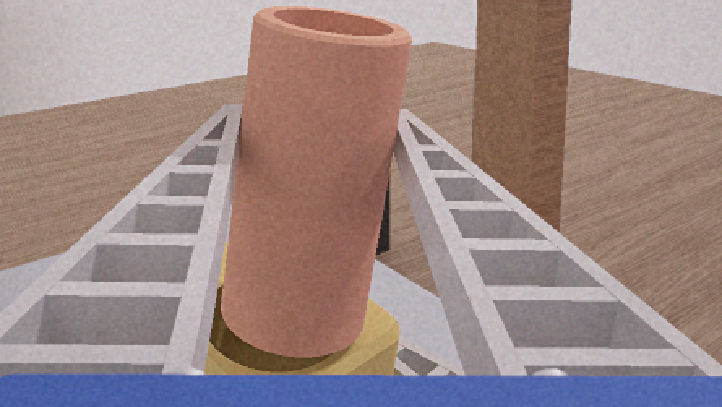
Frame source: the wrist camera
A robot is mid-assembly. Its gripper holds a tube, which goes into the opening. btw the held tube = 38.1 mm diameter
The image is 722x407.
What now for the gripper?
Tilt the tube's rear end 2° left and 7° closer to the camera, pivoting on its tip. Shift the tube 4.5 mm left. Then guide it straight in.

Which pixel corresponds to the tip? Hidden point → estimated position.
(292, 309)

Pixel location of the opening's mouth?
(275, 316)

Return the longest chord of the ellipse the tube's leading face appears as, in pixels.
144 px

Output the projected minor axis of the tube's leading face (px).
84 px

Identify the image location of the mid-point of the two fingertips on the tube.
(315, 119)

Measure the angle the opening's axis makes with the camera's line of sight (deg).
49°

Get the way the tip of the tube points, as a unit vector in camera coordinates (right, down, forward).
[-0.13, 0.96, 0.24]

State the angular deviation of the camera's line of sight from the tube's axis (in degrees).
57°

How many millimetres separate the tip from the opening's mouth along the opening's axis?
2.4 mm

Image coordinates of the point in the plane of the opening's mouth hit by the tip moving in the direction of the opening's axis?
(292, 317)

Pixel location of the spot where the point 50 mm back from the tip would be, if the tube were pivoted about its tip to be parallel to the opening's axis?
(309, 141)

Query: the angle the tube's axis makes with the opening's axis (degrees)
7°

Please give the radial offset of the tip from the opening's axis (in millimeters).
4.5 mm
